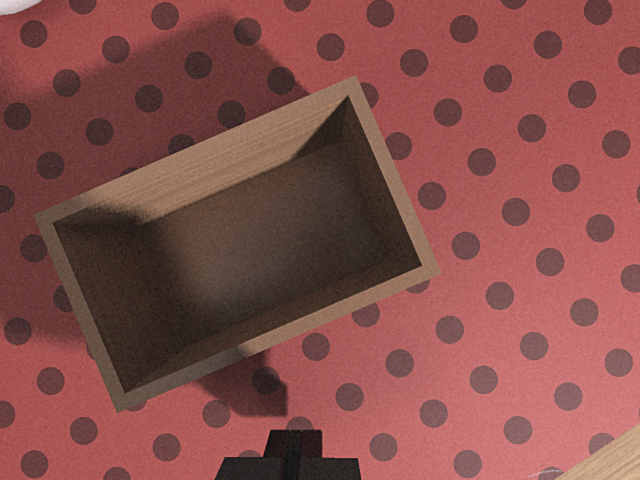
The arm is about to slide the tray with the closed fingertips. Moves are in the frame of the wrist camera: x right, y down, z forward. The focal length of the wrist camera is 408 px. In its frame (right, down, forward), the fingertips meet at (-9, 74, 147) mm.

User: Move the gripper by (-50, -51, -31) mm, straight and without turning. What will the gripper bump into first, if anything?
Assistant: The tray
